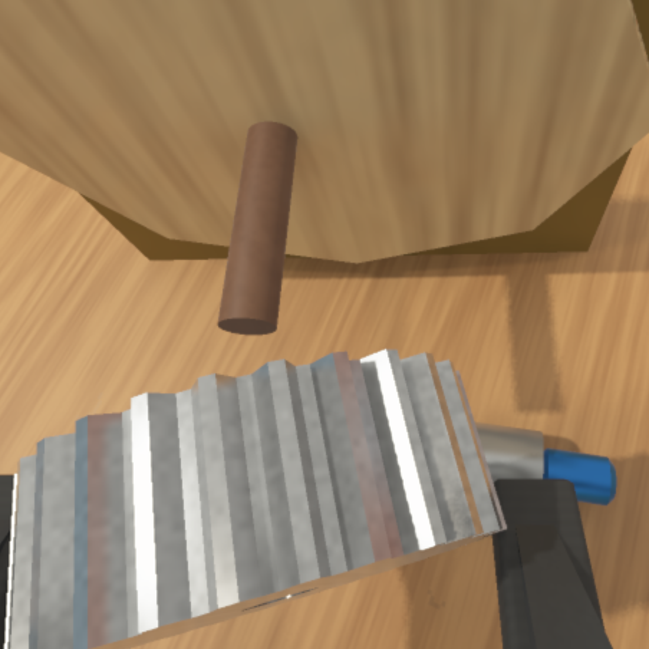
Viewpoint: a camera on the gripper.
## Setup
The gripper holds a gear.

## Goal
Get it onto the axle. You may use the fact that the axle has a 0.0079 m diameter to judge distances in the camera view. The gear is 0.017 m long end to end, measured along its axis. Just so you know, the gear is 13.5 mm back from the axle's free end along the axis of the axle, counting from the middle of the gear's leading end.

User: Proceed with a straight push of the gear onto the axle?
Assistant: No. Swing the gear's back end 14 degrees left and 5 degrees to the far side, pivoting on its leading end. Move the gear 0.0029 m left and 0.0031 m to the far side. Then push it straight on.
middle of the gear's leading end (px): [258, 431]
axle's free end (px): [247, 326]
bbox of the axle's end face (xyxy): [217, 317, 276, 335]
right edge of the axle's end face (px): [277, 329]
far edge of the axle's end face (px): [246, 335]
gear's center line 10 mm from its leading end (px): [270, 523]
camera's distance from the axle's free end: 9.3 cm
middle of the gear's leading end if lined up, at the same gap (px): [233, 434]
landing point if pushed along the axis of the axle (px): [270, 321]
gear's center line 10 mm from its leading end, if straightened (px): [247, 526]
